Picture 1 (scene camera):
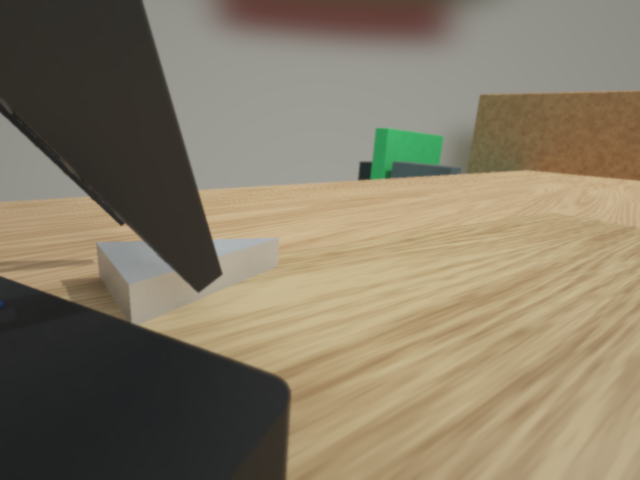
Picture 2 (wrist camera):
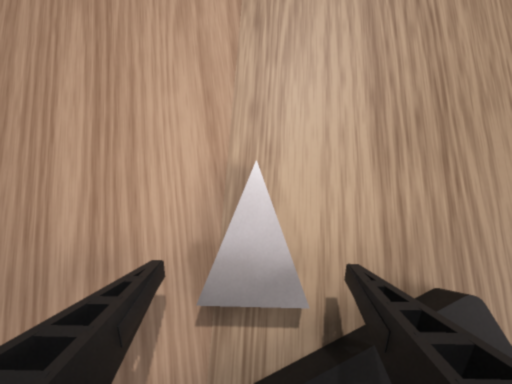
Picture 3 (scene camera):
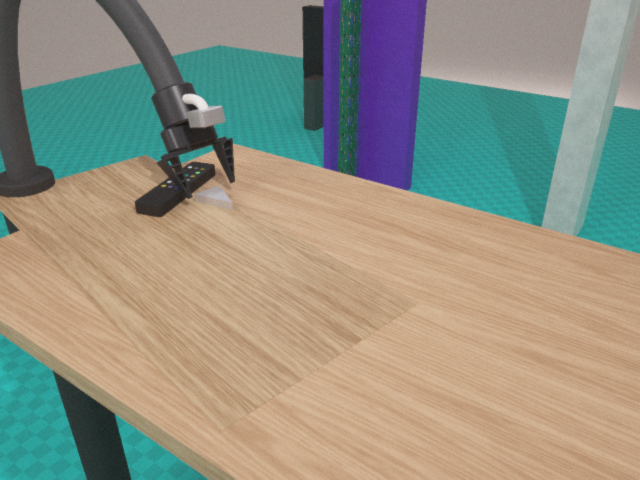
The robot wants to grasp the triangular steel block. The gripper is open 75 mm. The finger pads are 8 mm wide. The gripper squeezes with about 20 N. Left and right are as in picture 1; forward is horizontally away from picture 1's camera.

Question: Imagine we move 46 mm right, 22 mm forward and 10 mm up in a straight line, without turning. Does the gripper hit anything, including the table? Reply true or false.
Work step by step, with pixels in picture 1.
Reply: Path of the gripper's tip: (158, 243) to (297, 211)
Height above the table: 17 mm to 27 mm
Nothing is in the way.
Answer: false
